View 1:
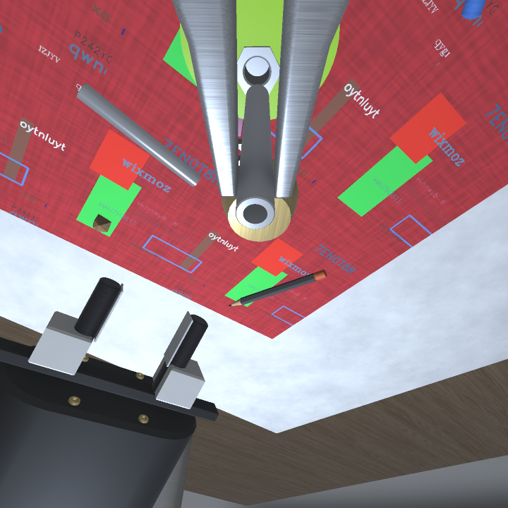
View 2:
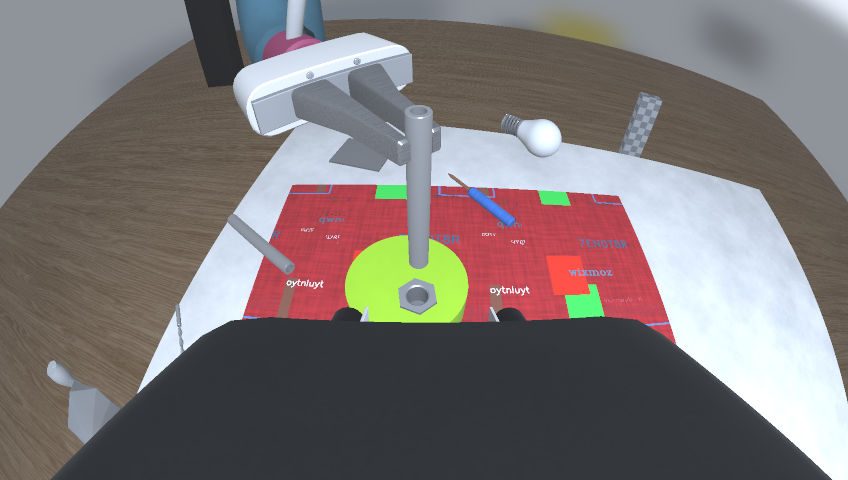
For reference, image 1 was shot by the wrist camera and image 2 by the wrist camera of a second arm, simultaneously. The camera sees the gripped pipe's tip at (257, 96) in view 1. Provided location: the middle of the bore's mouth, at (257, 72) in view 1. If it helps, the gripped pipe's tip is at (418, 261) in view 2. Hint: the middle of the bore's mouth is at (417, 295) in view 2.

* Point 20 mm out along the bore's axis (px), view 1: (256, 81)
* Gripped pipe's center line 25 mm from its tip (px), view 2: (418, 236)
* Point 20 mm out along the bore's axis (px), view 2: (417, 280)
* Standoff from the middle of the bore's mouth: 43.3 mm
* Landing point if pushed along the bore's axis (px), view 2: (419, 295)
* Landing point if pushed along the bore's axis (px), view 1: (258, 74)
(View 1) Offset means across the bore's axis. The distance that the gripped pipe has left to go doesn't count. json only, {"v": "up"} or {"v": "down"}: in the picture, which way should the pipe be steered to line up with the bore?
{"v": "up"}
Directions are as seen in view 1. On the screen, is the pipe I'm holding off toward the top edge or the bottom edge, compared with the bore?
bottom
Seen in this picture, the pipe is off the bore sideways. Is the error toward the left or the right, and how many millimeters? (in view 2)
Toward the right, 1.3 mm
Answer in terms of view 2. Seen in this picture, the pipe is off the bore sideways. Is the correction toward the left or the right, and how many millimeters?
Toward the left, 1.3 mm
